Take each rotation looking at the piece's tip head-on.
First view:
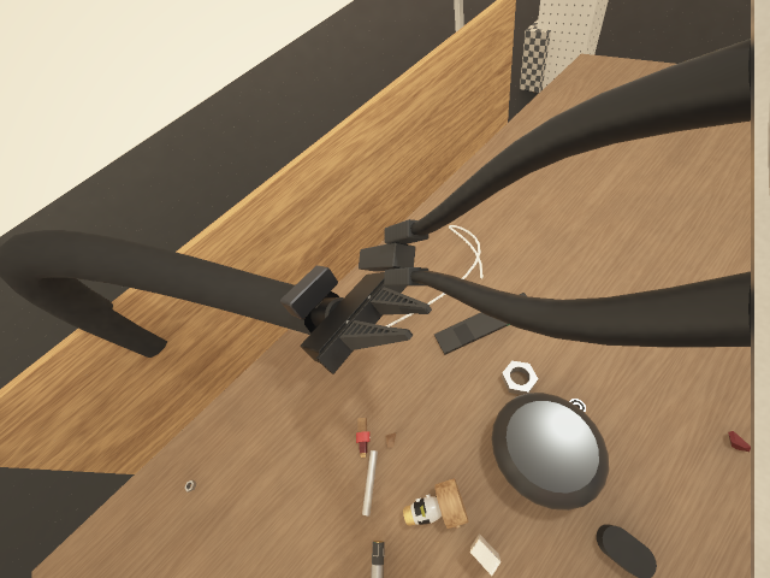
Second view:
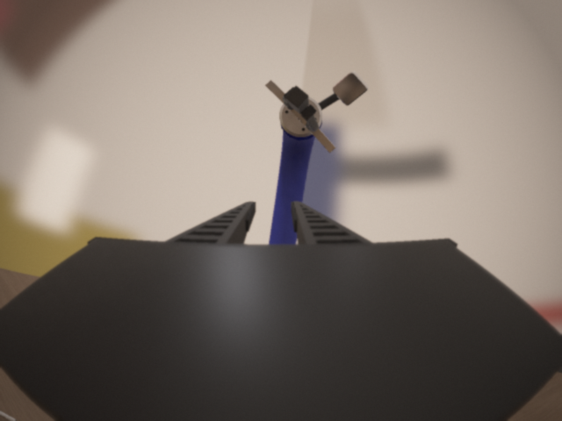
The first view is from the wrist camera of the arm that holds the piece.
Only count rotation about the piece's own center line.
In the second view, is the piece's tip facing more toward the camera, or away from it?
toward
